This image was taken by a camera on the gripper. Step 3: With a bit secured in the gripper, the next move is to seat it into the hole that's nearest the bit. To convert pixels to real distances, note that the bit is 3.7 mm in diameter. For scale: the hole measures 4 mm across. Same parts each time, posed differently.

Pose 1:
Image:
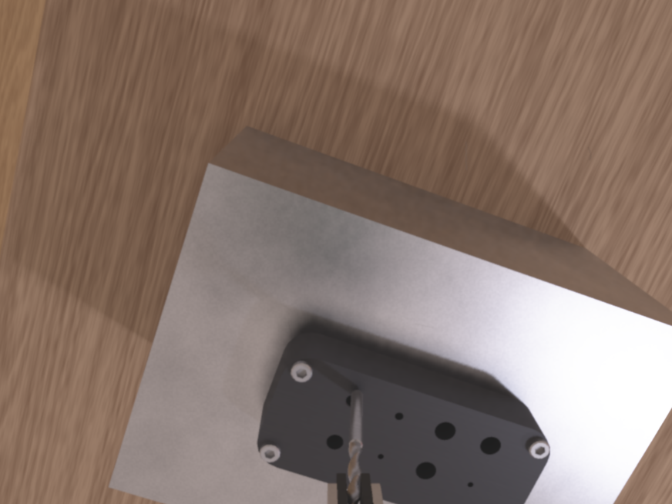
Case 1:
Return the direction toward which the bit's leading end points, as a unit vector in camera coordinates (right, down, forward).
[0.07, -0.30, 0.95]
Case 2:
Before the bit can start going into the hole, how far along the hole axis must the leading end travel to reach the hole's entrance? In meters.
0.0015 m

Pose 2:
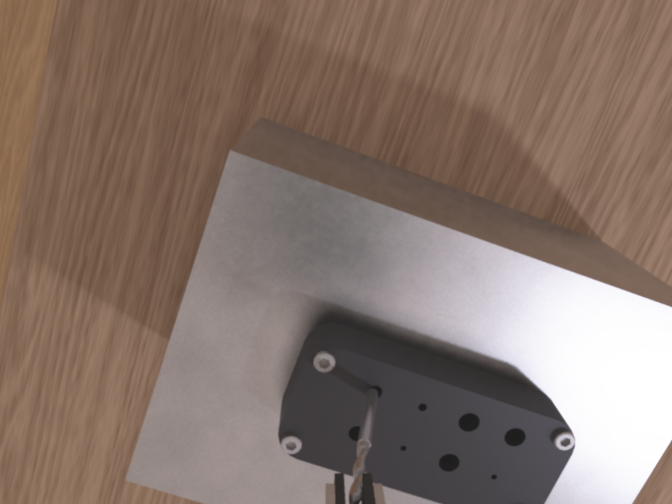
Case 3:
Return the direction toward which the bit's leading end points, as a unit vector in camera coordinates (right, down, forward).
[0.16, -0.32, 0.94]
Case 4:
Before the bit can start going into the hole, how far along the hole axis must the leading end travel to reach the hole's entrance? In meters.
0.0004 m

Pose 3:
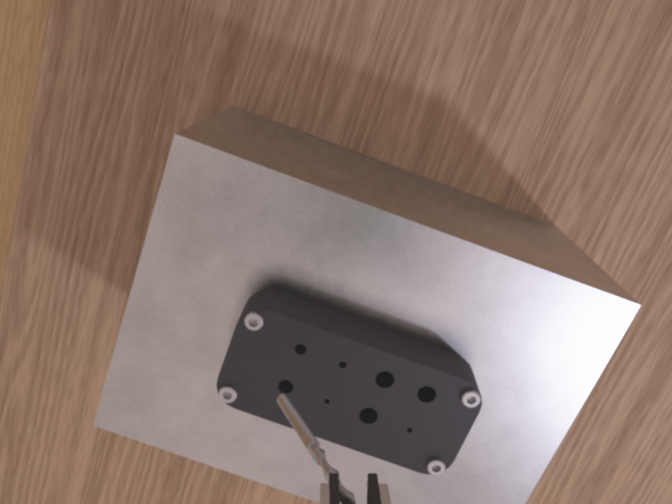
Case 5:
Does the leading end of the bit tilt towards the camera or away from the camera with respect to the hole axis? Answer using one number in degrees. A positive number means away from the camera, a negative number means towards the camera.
5.6
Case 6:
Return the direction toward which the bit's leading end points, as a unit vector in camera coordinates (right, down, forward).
[-0.37, -0.29, 0.88]
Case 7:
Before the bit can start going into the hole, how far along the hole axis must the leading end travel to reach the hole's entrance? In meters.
0.0304 m

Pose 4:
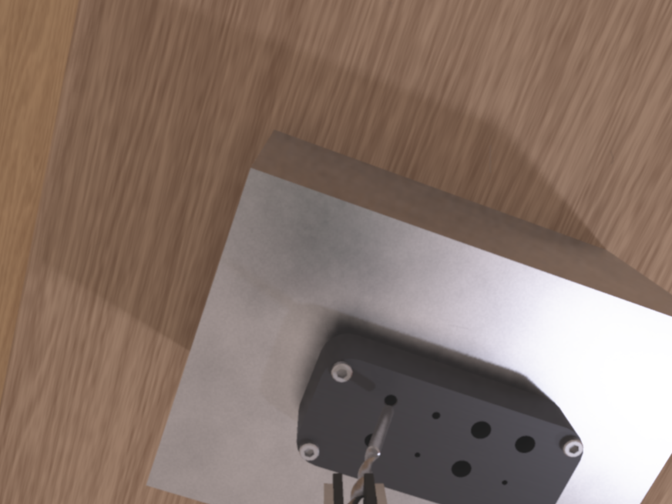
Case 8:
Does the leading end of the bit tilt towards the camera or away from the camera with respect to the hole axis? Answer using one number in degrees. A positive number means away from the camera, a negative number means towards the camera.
8.9
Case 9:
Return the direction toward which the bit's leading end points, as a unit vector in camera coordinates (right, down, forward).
[0.26, -0.19, 0.95]
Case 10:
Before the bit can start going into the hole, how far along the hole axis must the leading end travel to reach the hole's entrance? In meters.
0.0070 m

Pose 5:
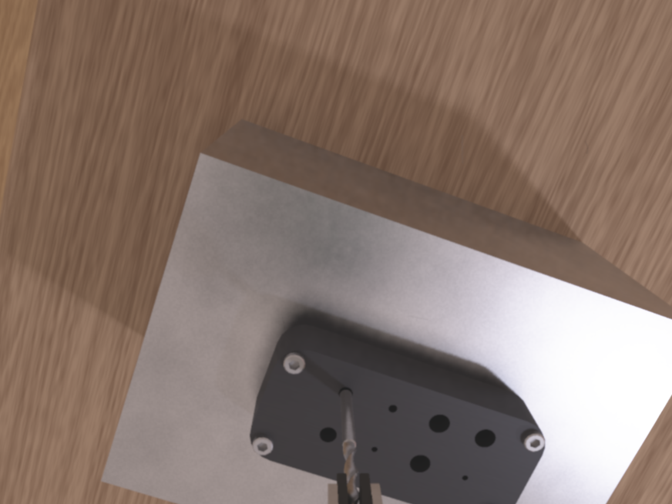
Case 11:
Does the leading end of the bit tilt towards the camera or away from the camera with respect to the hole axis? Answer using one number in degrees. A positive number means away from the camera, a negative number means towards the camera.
0.0
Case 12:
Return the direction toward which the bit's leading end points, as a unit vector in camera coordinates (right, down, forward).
[0.00, -0.30, 0.95]
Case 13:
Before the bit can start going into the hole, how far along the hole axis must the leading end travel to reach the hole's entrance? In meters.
0.0006 m

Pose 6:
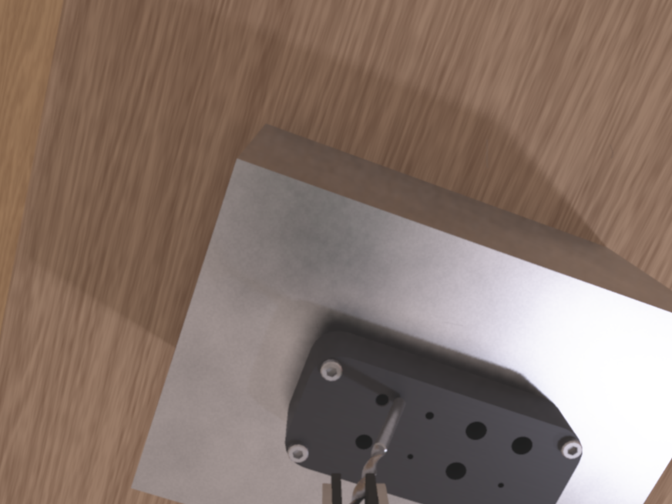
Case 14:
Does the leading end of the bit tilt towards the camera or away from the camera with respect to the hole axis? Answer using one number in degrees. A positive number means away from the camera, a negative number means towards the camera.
5.6
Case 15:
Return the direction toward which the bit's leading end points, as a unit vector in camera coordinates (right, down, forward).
[0.33, -0.26, 0.91]
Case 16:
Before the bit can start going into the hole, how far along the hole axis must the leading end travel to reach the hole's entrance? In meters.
0.0012 m

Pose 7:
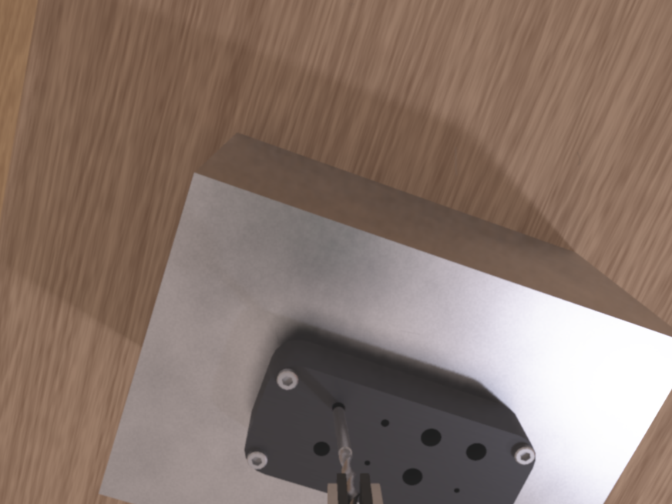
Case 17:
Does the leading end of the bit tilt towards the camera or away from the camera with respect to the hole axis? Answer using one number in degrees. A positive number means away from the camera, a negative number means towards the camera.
7.5
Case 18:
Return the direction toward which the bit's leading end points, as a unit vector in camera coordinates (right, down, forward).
[-0.04, -0.17, 0.98]
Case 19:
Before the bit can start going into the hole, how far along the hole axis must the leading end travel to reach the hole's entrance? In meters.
0.0021 m

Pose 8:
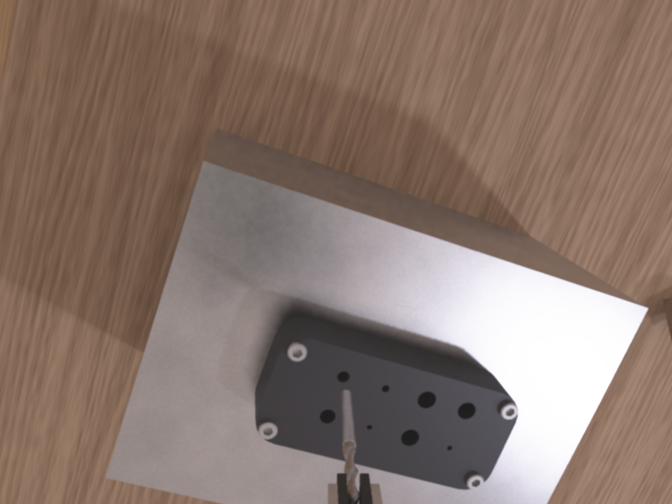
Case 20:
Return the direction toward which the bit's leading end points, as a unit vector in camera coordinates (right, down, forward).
[0.00, -0.30, 0.95]
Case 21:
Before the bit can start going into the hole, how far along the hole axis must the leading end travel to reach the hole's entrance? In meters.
0.0195 m
